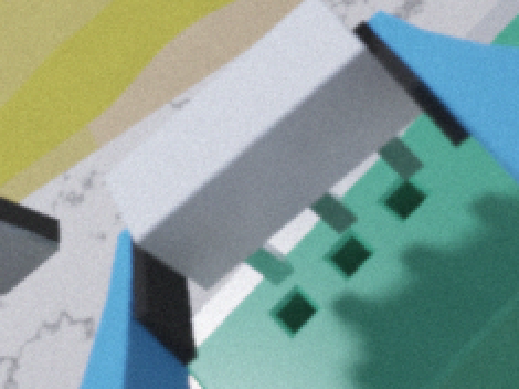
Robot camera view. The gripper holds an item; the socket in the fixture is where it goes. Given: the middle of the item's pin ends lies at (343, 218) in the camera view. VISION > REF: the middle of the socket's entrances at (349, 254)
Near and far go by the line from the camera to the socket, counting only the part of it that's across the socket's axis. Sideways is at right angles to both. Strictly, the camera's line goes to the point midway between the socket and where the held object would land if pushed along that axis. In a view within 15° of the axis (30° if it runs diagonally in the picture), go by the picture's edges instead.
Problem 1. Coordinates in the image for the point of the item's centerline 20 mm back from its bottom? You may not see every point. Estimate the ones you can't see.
(272, 157)
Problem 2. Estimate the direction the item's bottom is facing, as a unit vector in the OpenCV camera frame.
[0.60, 0.48, 0.64]
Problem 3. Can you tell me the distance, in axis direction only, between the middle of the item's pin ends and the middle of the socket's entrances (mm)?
9.7
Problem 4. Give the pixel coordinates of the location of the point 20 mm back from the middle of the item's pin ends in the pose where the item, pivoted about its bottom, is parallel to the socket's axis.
(277, 150)
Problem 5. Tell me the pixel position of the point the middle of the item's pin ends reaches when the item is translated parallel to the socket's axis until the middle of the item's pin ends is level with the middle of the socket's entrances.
(371, 248)
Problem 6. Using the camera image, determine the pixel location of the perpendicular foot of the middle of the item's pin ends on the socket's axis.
(320, 225)
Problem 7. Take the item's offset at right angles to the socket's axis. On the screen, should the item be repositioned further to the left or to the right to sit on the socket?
It should be repositioned further to the left.
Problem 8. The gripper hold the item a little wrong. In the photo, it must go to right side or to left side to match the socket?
Left side
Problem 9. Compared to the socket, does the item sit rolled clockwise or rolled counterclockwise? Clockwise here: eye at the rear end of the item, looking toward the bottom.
clockwise
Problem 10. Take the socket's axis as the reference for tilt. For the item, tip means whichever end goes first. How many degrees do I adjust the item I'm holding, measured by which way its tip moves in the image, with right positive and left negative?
-3°
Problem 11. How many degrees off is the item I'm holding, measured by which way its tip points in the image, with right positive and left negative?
3°
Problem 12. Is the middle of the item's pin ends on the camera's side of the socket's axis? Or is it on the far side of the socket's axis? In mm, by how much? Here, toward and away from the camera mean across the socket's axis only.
2.1 mm to the camera's side
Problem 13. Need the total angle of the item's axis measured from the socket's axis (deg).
3
